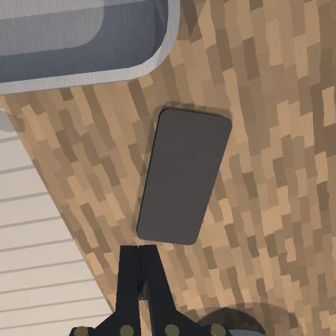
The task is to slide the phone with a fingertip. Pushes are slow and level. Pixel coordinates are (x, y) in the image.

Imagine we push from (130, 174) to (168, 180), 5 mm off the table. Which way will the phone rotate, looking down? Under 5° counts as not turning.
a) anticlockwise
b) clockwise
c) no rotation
c
